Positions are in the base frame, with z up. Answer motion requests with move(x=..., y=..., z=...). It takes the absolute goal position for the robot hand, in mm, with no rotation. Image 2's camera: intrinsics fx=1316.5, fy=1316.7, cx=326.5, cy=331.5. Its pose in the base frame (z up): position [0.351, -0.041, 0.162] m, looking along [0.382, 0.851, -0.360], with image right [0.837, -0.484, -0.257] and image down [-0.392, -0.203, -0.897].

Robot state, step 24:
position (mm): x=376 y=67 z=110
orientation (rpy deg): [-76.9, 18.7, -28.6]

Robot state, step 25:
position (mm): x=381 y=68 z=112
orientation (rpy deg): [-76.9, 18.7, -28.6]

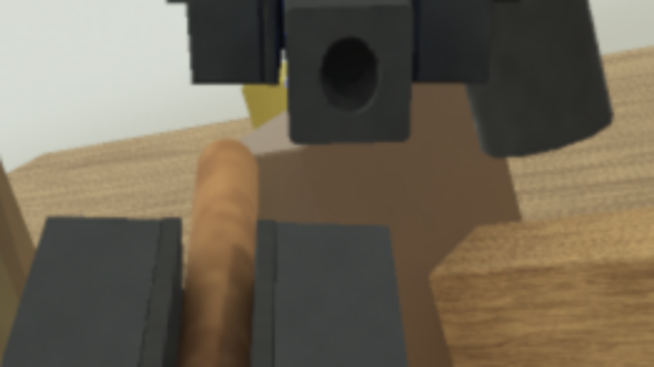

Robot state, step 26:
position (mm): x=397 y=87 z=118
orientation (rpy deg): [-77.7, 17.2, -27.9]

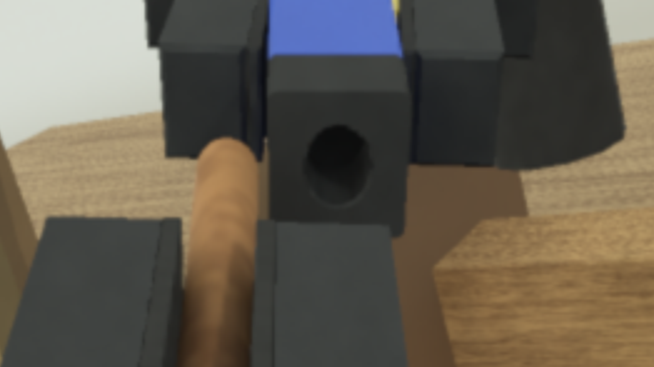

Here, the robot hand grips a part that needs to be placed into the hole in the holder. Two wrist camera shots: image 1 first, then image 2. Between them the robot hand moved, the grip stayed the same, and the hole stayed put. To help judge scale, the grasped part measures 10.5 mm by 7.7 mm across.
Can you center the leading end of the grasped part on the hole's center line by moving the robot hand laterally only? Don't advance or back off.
move(x=408, y=81, z=114)
